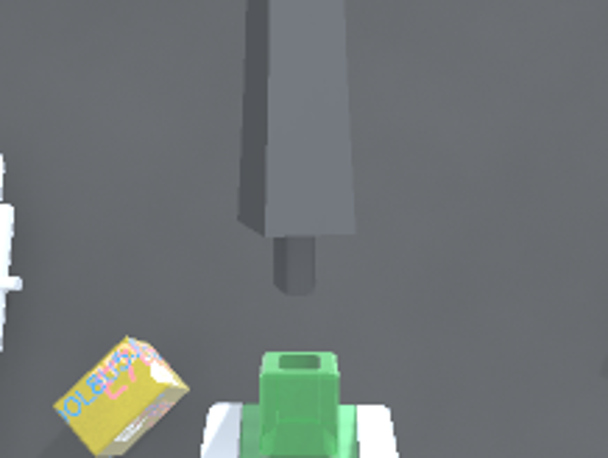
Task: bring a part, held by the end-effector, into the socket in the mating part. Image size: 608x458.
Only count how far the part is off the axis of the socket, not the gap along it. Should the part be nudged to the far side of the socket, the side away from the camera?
No
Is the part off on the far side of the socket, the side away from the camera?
Yes
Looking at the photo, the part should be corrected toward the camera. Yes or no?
Yes
